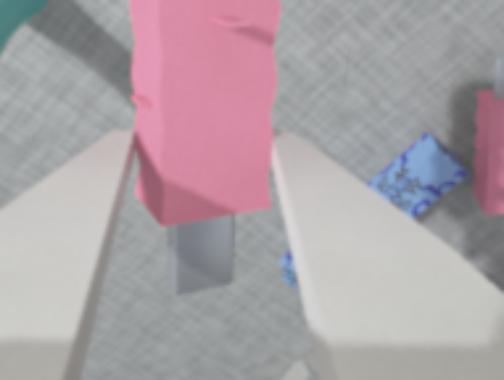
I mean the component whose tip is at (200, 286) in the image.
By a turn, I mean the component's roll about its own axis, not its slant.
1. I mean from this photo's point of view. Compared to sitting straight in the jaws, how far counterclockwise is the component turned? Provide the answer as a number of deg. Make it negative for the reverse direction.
23

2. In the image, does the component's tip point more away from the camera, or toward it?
Away

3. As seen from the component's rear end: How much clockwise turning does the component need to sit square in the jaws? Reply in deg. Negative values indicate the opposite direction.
23

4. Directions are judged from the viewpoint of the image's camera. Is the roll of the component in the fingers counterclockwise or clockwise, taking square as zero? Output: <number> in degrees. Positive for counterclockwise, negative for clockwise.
23
